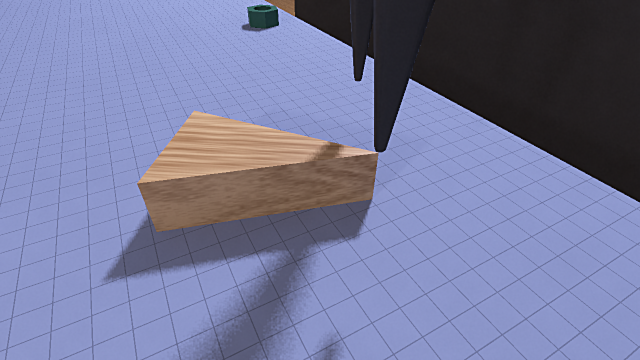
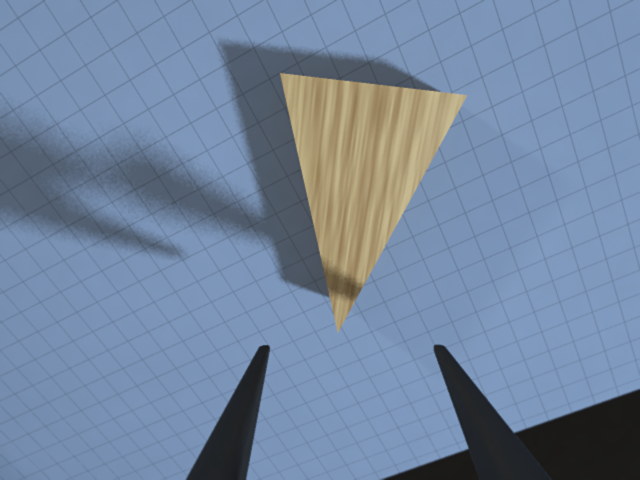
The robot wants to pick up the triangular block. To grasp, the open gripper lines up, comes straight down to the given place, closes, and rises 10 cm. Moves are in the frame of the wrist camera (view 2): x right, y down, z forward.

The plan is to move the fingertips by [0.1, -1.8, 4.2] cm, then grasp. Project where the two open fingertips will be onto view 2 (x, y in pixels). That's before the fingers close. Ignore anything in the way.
[280, 292] and [411, 291]

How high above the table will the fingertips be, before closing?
0.8 cm

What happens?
It's held firmly, and lifts cleanly.

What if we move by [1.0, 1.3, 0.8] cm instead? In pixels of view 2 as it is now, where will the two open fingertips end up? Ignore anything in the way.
[295, 374] and [451, 374]

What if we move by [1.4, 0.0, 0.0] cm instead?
[304, 348] and [468, 347]

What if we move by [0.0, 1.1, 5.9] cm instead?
[282, 340] and [404, 339]

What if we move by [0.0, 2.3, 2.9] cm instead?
[277, 379] and [417, 379]

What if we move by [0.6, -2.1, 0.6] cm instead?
[284, 297] and [443, 296]

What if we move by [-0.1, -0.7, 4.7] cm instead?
[279, 311] and [407, 311]
